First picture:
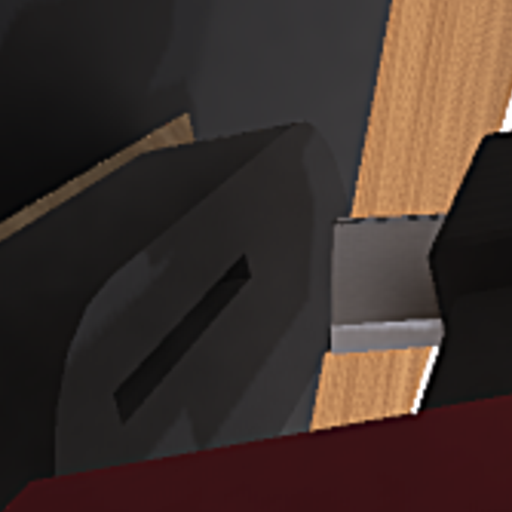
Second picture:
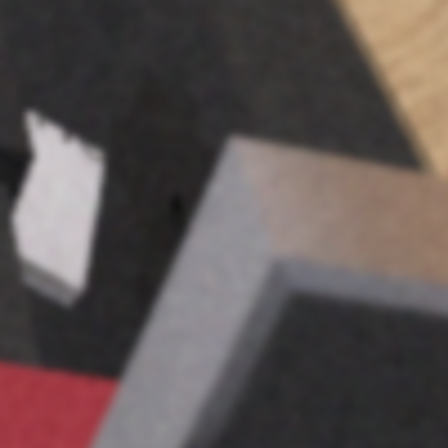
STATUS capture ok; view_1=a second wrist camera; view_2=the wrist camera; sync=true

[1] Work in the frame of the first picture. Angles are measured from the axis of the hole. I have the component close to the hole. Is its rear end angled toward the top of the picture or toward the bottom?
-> Bottom
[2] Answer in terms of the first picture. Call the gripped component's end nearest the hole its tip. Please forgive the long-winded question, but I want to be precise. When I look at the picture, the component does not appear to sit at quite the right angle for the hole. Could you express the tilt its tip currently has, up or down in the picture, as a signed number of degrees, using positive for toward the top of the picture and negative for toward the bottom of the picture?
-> +6.9°
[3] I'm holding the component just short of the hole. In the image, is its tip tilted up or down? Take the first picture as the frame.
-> Up
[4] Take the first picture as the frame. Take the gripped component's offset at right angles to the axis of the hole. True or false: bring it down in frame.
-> True
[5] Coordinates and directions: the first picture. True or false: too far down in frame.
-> False
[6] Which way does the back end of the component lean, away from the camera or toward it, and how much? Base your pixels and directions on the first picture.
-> Away from the camera, 18.4 degrees.
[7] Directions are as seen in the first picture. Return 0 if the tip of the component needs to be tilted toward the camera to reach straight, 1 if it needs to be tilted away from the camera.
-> 1
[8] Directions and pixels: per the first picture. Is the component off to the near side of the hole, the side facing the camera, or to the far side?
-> far
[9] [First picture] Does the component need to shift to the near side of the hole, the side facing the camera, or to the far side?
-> near
